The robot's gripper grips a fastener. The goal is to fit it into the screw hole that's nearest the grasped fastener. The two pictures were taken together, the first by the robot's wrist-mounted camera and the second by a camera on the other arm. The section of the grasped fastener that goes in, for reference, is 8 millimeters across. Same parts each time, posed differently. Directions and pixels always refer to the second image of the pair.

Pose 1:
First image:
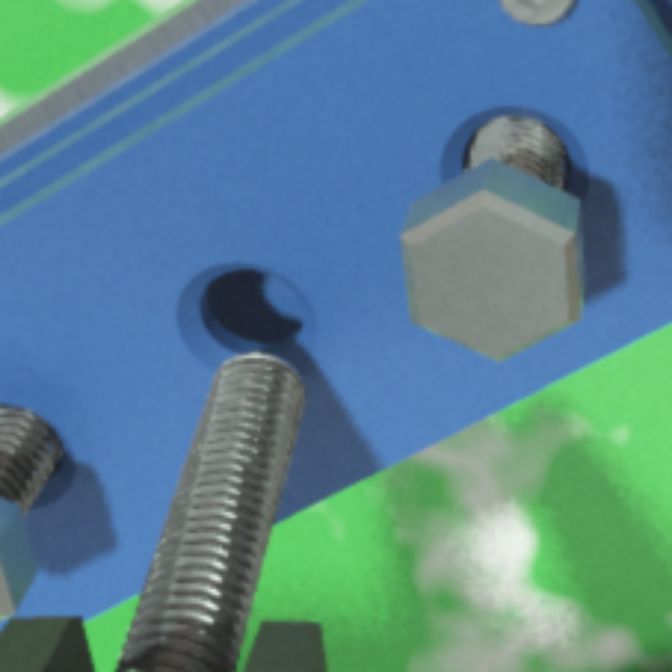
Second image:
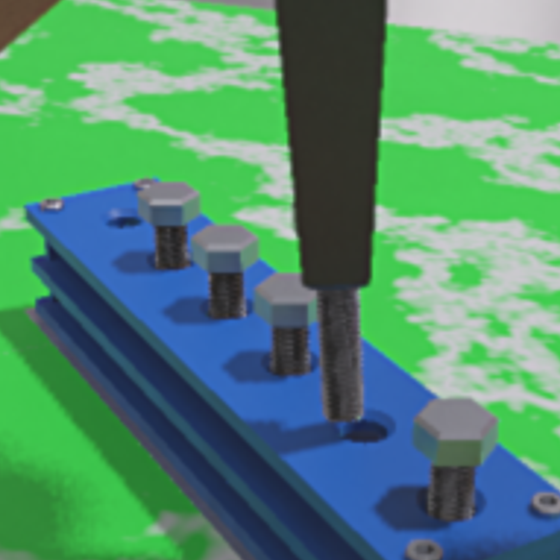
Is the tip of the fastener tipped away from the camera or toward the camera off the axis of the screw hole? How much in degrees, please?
3° away
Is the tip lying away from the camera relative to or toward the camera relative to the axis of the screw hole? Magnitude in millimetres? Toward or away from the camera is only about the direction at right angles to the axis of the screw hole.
2 mm toward
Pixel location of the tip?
x=343, y=412
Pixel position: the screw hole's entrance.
x=364, y=425
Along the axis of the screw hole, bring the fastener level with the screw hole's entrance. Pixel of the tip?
x=343, y=430

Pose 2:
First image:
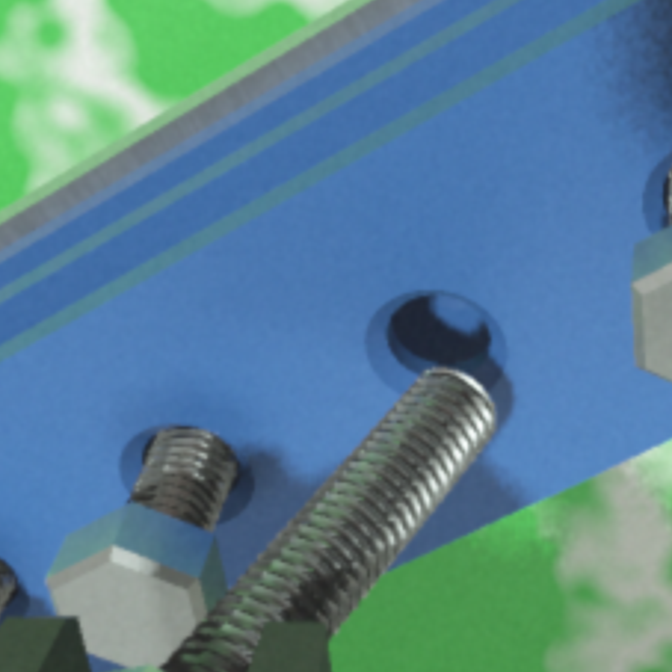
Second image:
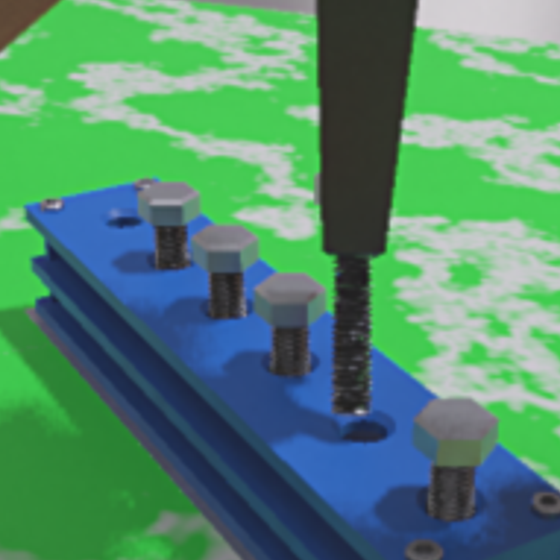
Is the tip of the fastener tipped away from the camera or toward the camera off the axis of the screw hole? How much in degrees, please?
21° toward
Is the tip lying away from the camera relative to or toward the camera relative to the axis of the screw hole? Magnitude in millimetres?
2 mm toward
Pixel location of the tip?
x=351, y=412
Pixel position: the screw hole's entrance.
x=364, y=425
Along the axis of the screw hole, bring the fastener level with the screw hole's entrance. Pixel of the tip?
x=350, y=431

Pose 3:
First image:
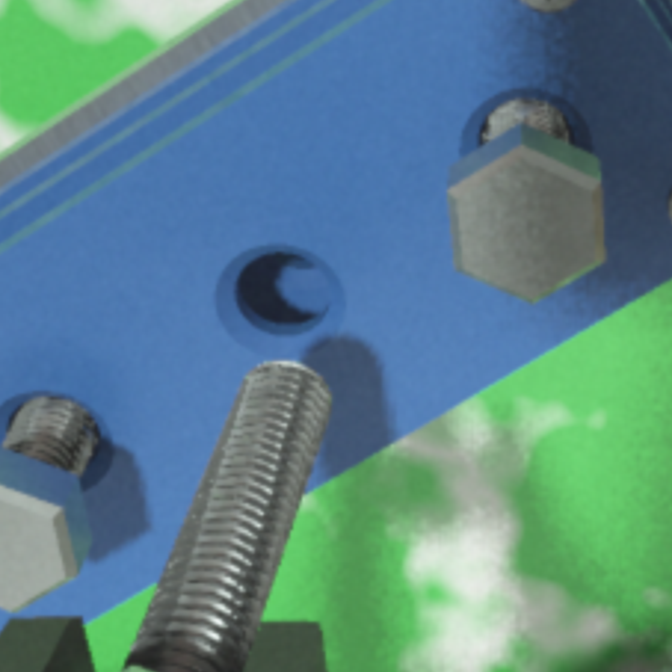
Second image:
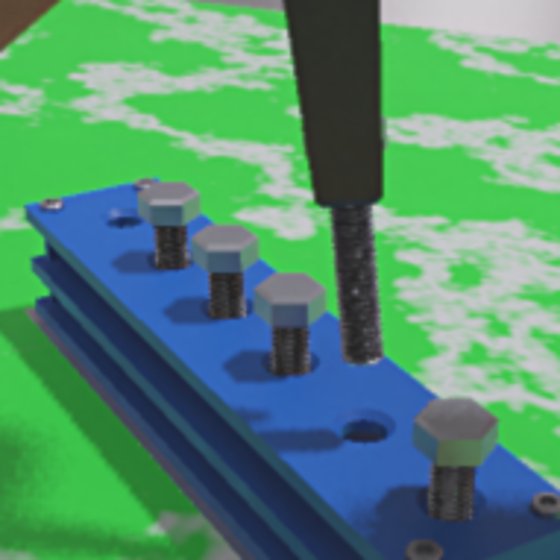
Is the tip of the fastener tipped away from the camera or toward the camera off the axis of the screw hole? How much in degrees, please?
6° toward
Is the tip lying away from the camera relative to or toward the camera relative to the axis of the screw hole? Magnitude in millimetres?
3 mm toward
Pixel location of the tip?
x=362, y=357
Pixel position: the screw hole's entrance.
x=364, y=425
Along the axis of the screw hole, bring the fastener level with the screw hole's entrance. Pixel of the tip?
x=361, y=433

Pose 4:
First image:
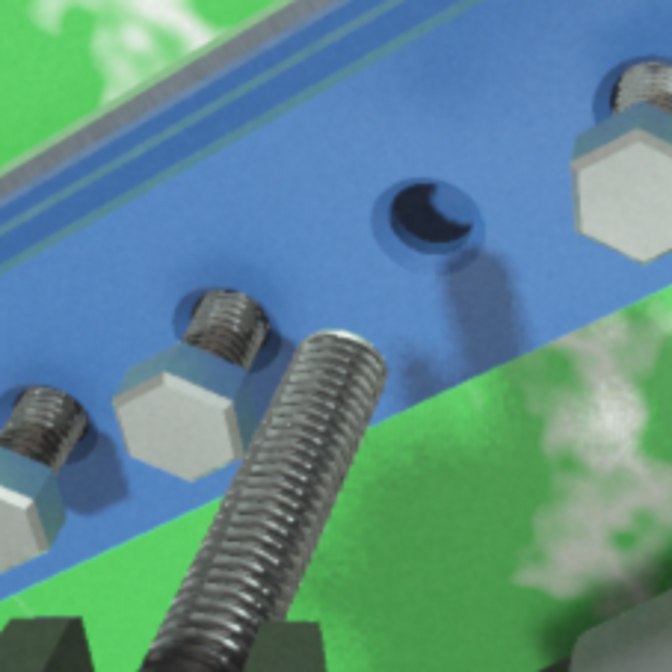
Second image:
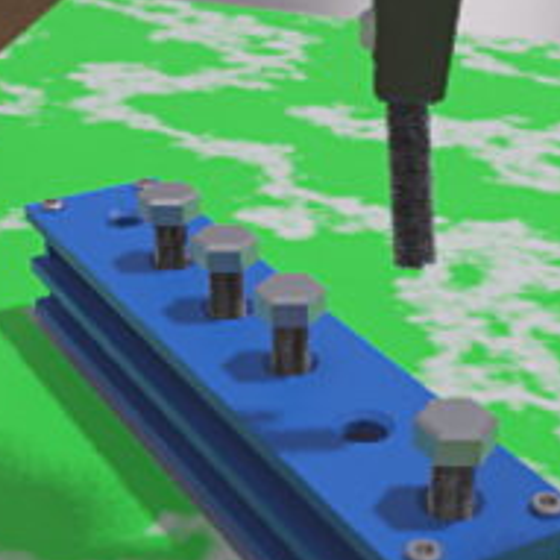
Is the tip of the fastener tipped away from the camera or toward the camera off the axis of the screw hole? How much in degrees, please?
5° toward
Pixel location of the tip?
x=414, y=262
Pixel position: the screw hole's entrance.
x=364, y=425
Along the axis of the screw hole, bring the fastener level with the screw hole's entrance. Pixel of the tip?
x=407, y=426
